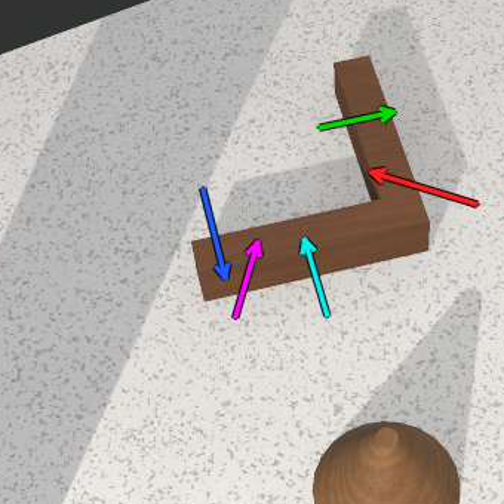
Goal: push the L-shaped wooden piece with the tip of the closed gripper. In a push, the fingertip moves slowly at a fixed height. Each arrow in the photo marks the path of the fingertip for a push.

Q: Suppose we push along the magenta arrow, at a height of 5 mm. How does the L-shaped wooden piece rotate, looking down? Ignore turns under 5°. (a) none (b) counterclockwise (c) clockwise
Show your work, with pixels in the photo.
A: The push goes from (235, 317) to (257, 242).
In the photo, it goes mostly up.
The center of mass is at (340, 197). Projected to the push's height, it's at (341, 206).
The push's line passes left of the center of mass.
Pushing up, left of the center of mass, turns it clockwise.
Answer: c
